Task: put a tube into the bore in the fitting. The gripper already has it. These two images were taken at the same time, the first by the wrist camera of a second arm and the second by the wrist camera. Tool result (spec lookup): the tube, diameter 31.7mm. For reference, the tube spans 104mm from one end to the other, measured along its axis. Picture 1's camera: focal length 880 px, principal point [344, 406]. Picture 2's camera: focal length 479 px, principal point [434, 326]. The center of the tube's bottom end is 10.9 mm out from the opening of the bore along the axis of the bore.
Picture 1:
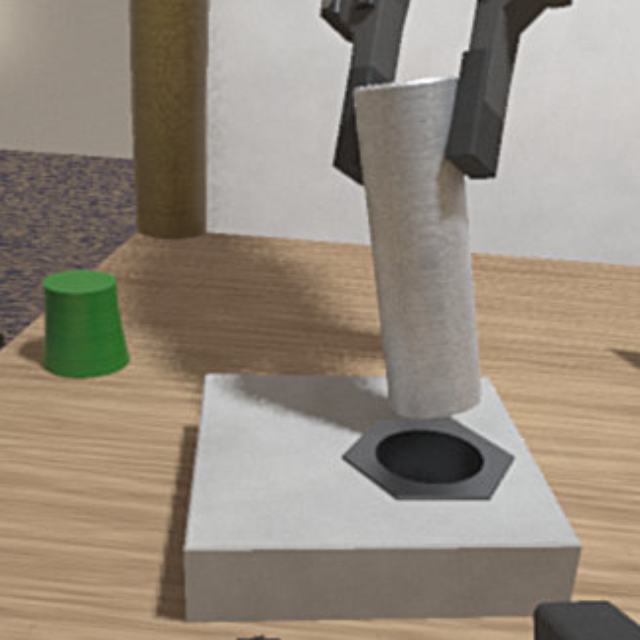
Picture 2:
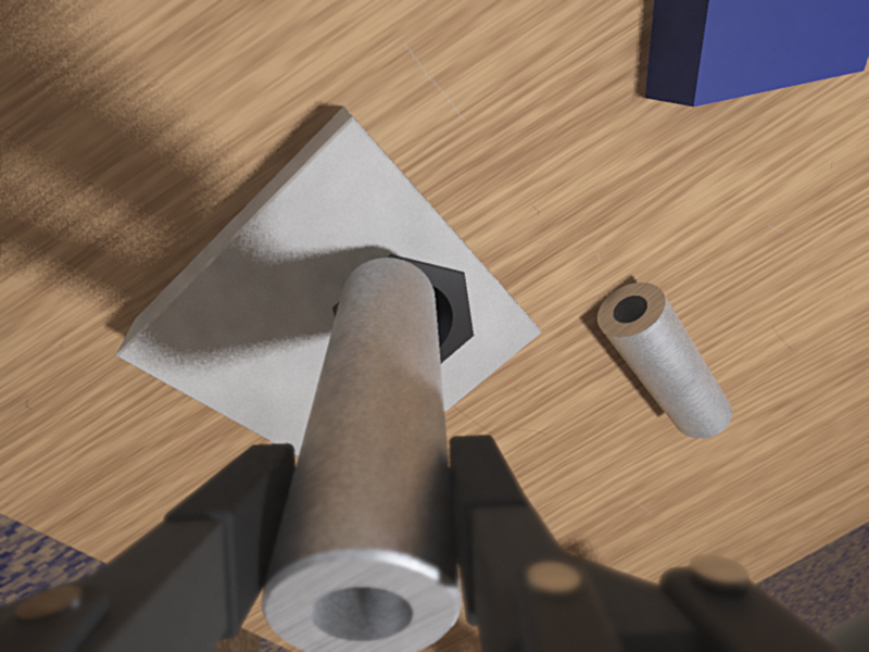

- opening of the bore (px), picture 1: [429, 455]
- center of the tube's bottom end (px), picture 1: [435, 401]
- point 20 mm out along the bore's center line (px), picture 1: [435, 401]
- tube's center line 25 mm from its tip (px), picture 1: [428, 331]
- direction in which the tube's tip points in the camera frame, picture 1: [0.13, 0.93, 0.34]
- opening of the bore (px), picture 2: [407, 323]
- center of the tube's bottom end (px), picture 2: [388, 300]
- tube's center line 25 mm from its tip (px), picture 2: [385, 341]
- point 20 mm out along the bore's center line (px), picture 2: [419, 352]
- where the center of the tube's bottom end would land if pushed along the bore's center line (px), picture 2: [383, 286]
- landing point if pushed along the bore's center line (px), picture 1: [432, 429]
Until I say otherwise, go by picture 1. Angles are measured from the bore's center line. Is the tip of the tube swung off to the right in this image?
Yes.
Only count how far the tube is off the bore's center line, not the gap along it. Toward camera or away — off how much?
18.9 mm away from the camera.
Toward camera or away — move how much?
18.9 mm toward the camera.
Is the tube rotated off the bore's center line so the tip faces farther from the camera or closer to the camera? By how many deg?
5.1° closer
